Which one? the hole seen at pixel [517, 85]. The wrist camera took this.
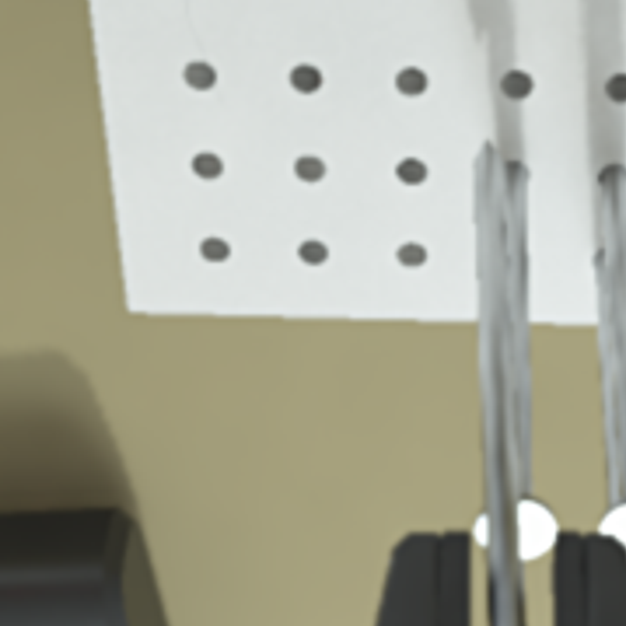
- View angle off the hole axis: 31°
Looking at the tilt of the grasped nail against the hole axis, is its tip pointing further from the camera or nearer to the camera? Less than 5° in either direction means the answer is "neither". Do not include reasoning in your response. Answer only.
neither
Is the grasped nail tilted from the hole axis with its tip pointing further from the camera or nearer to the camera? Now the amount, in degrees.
3° further
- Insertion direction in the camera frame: [0.00, -0.71, 0.70]
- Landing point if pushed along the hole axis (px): [487, 113]
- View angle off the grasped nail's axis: 30°
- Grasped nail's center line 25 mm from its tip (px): [494, 313]
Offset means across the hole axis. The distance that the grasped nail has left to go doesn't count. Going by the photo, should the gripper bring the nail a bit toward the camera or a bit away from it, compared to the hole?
A bit toward the camera, 3 mm.
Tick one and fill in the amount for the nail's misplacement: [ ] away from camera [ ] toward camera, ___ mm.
Away from camera, 3 mm
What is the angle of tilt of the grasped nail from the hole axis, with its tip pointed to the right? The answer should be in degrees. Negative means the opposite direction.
-2
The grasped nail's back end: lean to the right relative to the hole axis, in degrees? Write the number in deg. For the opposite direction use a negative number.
2
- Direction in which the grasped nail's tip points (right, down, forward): [-0.03, -0.68, 0.74]
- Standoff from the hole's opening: 4 mm
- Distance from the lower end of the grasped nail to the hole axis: 4 mm
